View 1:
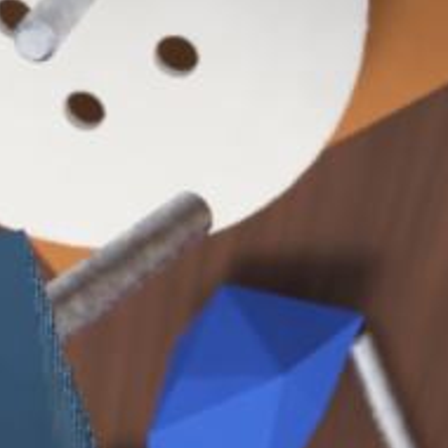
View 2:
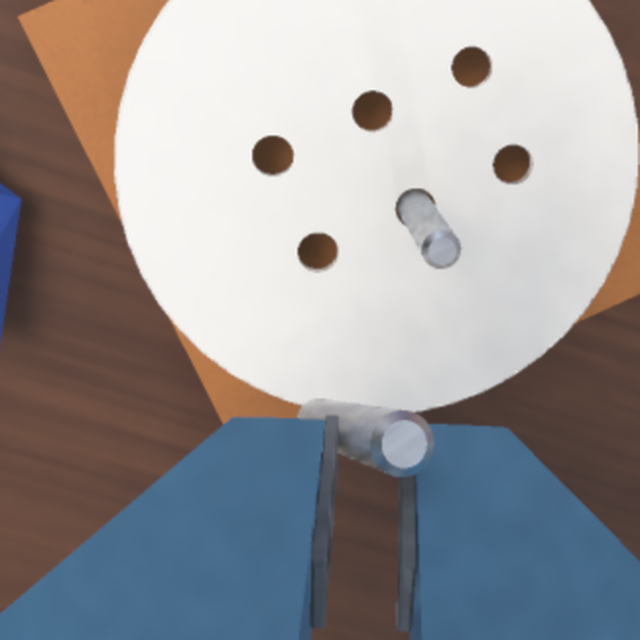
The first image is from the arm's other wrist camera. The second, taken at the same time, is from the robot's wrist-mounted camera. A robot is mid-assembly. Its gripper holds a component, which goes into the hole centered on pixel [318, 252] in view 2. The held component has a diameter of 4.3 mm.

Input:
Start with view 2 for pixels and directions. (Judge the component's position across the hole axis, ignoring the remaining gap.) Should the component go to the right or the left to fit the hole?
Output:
It should go to the right.
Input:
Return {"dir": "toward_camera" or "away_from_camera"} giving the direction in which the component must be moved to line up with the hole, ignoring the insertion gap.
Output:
{"dir": "toward_camera"}
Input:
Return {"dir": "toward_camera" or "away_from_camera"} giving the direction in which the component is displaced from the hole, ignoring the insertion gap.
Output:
{"dir": "away_from_camera"}
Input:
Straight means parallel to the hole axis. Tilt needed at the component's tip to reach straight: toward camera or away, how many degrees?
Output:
Toward, 19°
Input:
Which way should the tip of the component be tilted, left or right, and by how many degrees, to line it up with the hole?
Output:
Right, 9 degrees
